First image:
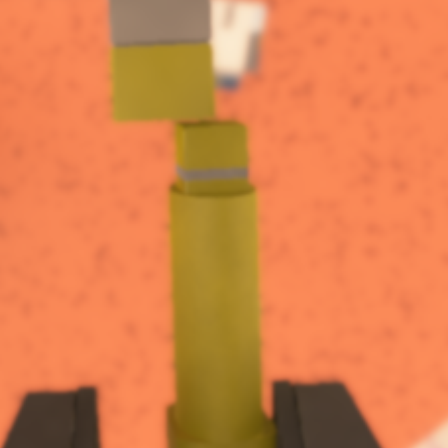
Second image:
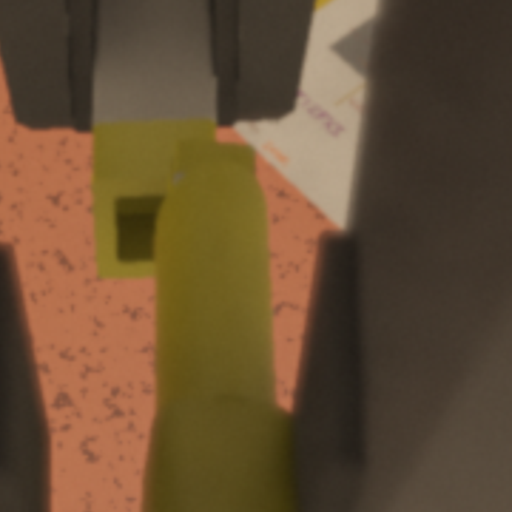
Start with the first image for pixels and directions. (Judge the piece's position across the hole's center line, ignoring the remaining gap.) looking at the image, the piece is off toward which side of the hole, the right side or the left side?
the right side
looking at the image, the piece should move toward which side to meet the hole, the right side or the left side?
the left side
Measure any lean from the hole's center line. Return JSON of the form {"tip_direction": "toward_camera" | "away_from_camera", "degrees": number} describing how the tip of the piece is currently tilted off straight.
{"tip_direction": "toward_camera", "degrees": 4}
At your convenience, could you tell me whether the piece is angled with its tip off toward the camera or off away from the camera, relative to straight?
Toward
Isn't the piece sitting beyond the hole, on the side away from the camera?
No
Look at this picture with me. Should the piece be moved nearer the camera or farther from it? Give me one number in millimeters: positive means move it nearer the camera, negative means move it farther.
-5 mm
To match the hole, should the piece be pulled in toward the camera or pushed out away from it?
Pushed out
